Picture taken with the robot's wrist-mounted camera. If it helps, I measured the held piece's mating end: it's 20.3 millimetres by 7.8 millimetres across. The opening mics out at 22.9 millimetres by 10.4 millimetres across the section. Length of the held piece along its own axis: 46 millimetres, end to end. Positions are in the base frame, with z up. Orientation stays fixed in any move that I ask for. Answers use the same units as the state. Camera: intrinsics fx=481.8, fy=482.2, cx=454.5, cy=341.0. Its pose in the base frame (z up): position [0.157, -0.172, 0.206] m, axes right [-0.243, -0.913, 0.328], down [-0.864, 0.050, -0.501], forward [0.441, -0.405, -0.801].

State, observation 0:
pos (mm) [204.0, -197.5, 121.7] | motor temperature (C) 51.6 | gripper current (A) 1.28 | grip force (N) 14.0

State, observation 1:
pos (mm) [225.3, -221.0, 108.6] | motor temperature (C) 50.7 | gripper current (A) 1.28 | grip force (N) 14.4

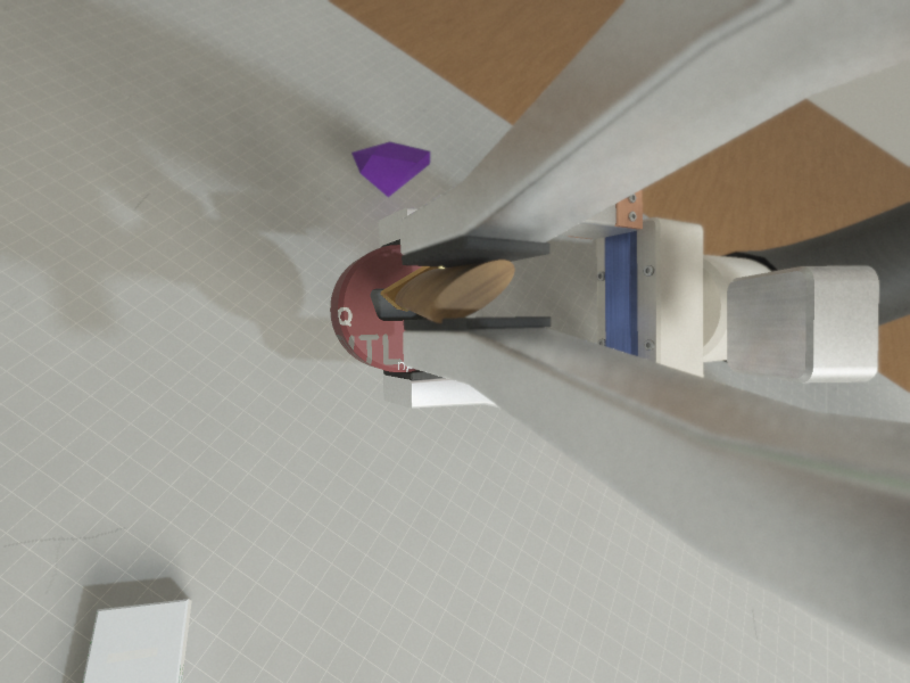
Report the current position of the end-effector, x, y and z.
[225.3, -221.0, 108.6]
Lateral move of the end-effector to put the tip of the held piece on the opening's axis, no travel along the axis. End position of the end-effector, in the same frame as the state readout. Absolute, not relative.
[220.8, -221.1, 105.8]
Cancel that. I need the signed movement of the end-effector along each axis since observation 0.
[21.3, -23.5, -13.1]
